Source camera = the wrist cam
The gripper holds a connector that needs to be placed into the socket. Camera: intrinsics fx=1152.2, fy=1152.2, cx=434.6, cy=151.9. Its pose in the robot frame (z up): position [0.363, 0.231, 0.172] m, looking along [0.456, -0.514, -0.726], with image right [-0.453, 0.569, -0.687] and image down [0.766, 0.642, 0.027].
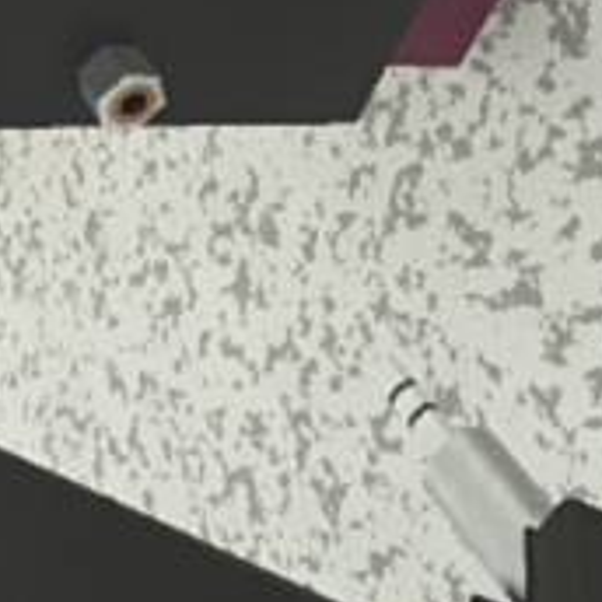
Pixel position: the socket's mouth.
(133, 104)
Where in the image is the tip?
(380, 364)
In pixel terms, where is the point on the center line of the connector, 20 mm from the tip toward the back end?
(493, 503)
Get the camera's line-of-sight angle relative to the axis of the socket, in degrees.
48.2°
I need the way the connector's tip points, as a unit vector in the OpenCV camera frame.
[-0.57, -0.56, 0.61]
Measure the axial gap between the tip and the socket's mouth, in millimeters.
49.3 mm
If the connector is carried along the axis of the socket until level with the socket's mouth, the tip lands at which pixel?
(172, 82)
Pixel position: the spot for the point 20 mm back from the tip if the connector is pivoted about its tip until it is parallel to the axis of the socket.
(492, 515)
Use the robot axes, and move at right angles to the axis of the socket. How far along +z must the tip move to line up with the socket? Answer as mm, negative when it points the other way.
4.3
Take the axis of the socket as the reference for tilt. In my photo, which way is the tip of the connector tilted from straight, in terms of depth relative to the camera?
Away from the camera
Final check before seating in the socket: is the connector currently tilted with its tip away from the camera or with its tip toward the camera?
It is tilted with its tip 6.9° away from the camera.
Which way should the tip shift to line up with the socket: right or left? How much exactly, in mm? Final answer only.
left, 5.6 mm
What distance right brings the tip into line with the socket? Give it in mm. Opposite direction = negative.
-5.6
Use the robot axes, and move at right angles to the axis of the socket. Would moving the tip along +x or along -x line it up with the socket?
+x
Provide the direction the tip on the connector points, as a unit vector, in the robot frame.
[0.11, -0.99, -0.06]
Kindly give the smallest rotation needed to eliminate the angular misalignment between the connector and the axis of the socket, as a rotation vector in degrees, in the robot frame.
[-4, 0, -6]
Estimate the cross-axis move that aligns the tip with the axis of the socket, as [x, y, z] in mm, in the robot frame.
[3.6, 0.0, 4.3]
